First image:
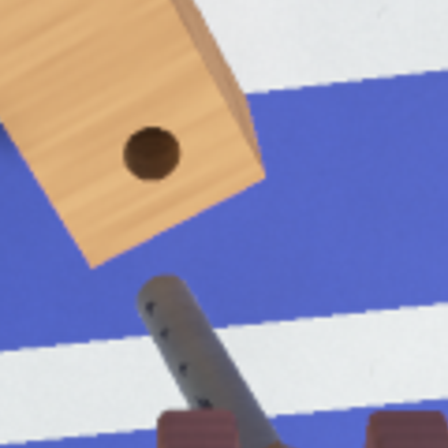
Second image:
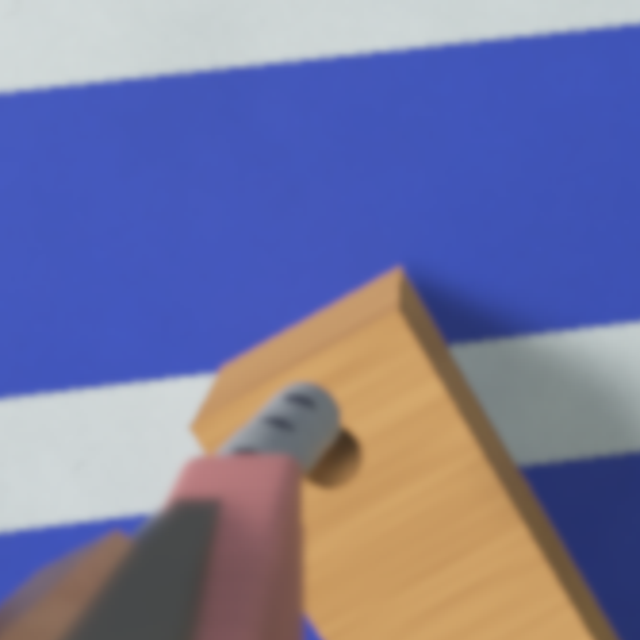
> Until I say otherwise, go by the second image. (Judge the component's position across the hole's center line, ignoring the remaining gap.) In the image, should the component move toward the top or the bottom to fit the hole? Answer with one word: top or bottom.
bottom
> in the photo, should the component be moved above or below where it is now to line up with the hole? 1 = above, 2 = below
2
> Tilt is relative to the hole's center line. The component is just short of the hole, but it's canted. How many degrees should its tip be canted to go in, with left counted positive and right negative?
+11°
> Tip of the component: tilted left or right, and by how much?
Right by 11°
